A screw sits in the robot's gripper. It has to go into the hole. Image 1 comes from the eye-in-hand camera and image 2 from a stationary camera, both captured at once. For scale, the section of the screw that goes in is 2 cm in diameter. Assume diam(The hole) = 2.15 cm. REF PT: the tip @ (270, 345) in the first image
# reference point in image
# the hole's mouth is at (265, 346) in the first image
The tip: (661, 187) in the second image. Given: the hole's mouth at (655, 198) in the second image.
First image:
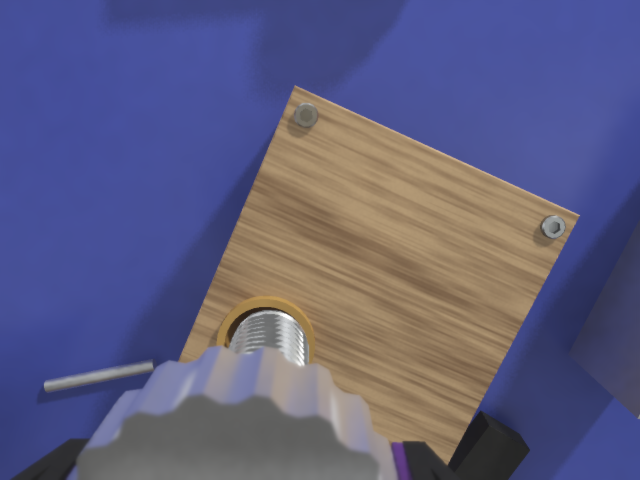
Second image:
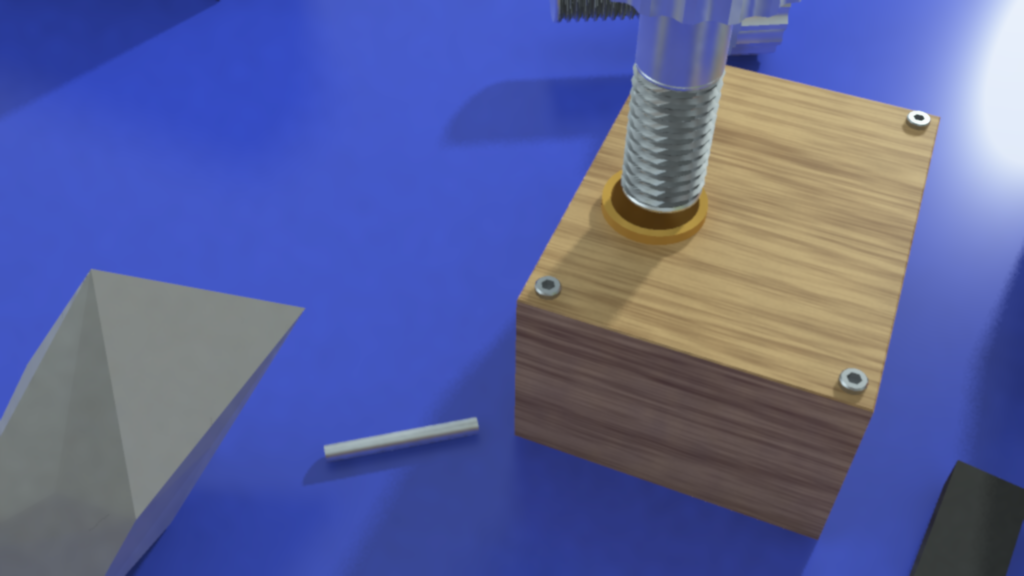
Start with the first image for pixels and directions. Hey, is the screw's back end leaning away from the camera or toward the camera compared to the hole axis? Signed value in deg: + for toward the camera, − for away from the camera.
0
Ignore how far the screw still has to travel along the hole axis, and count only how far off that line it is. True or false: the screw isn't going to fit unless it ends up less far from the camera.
False
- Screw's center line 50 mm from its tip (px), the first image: (250, 449)
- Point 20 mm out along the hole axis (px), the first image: (259, 378)
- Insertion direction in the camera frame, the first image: [-0.01, -0.19, 0.98]
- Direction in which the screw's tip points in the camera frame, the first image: [-0.01, -0.19, 0.98]
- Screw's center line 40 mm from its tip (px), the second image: (682, 48)
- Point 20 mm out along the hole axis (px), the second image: (664, 134)
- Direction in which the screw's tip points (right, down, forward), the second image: [-0.01, 0.67, 0.74]
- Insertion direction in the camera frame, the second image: [-0.01, 0.67, 0.74]
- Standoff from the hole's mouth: 3 mm
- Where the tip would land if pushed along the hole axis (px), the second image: (660, 195)
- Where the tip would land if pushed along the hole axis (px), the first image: (271, 341)
